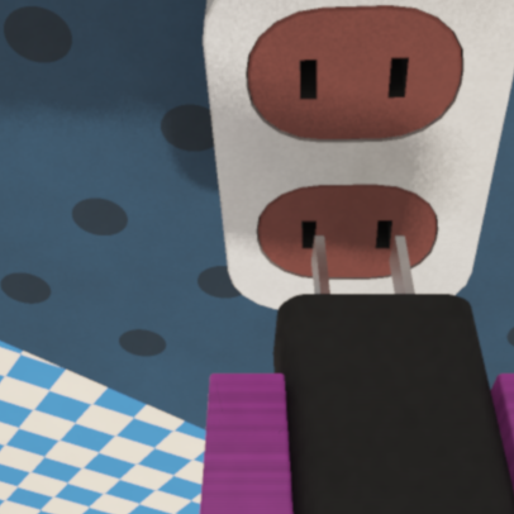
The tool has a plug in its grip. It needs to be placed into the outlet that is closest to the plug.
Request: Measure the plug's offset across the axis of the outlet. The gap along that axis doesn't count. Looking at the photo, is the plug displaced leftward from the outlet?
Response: No
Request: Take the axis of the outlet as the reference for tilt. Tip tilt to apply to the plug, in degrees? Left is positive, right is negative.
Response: -4°
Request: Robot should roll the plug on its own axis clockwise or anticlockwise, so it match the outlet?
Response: anticlockwise
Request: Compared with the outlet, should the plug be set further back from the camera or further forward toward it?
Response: Further back
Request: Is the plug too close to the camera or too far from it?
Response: Too close
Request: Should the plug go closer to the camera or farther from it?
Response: Farther
